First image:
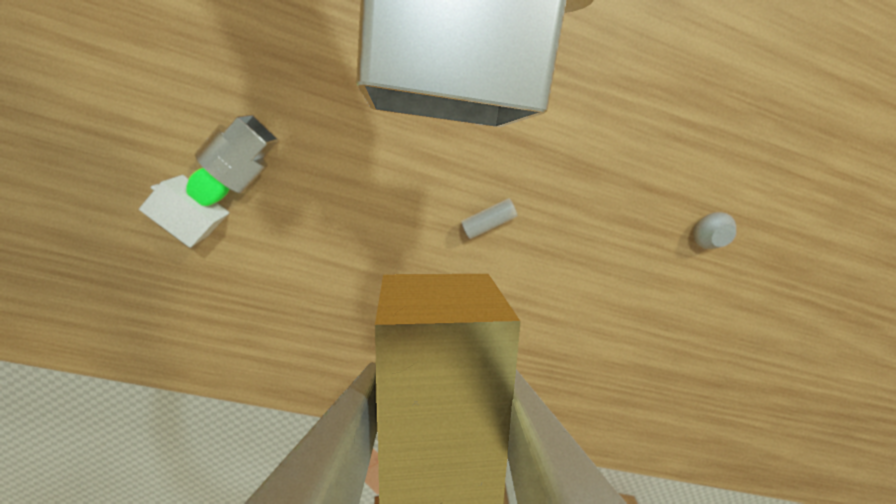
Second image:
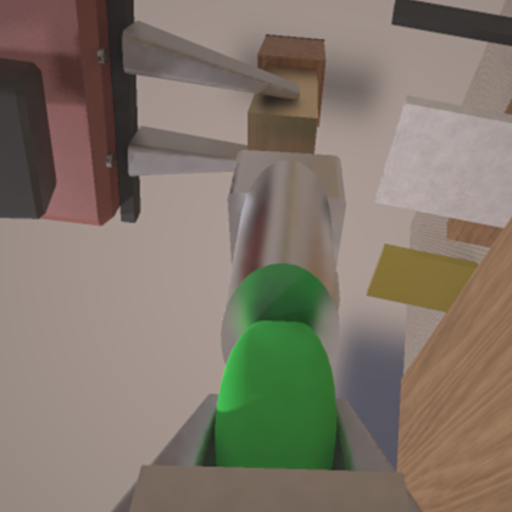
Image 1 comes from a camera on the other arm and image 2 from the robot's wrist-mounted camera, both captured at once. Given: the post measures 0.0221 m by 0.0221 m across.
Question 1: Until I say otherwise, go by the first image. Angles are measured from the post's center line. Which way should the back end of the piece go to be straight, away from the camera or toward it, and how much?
Toward the camera, 2.0 degrees.
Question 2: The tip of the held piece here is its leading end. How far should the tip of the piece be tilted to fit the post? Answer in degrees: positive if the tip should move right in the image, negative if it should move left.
+5.0°
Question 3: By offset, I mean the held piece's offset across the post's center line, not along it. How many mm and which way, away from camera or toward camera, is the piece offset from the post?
3.6 mm away from the camera.
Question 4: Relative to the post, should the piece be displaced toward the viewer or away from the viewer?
Toward the viewer
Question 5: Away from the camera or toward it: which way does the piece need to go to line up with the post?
toward
